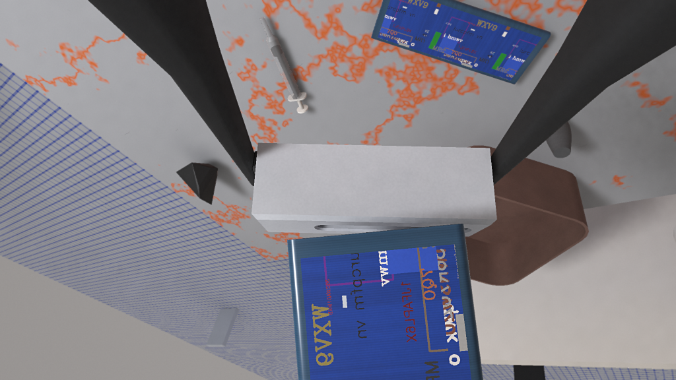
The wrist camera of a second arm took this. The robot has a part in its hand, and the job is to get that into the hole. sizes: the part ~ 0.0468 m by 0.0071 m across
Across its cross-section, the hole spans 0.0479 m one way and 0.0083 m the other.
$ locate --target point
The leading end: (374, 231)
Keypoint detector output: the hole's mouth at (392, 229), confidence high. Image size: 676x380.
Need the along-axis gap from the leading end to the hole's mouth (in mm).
4 mm

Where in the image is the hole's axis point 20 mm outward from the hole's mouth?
(393, 294)

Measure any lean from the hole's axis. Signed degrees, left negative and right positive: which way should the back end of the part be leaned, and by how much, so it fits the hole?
-5.3°

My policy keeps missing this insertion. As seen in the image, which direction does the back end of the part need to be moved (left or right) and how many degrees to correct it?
Left, 5.3 degrees

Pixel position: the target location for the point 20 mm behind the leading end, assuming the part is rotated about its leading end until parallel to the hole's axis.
(374, 310)

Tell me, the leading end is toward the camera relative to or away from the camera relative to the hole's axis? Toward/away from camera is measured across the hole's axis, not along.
toward

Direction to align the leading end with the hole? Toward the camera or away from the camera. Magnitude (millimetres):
away, 19 mm

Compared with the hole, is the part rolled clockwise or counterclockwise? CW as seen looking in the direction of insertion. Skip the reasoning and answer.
counterclockwise

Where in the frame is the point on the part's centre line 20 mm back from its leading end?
(382, 308)

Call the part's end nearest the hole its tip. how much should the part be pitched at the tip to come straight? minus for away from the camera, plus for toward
-11.8°

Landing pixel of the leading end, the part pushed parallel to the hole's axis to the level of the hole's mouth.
(374, 215)
